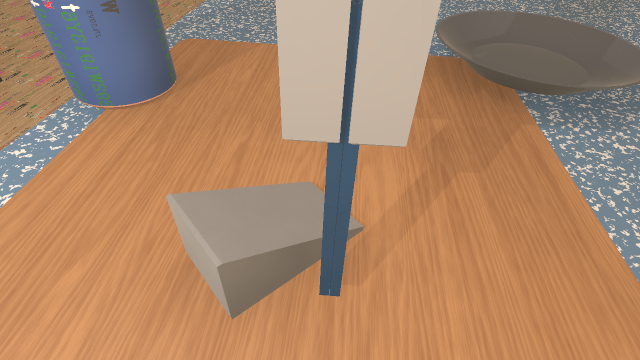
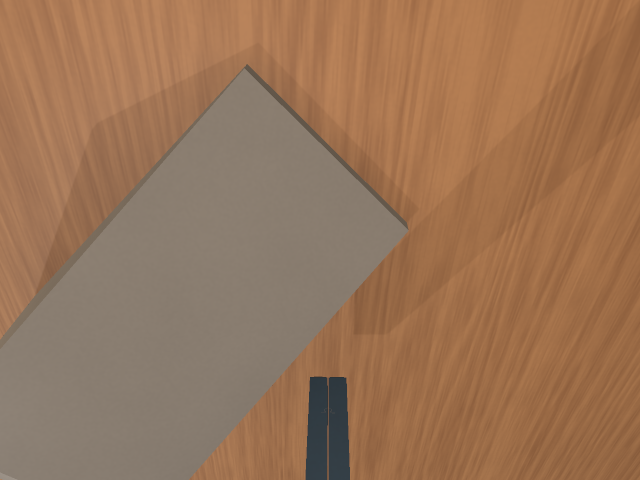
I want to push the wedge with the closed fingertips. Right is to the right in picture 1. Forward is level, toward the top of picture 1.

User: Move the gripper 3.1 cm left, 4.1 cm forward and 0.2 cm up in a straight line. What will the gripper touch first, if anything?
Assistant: The wedge
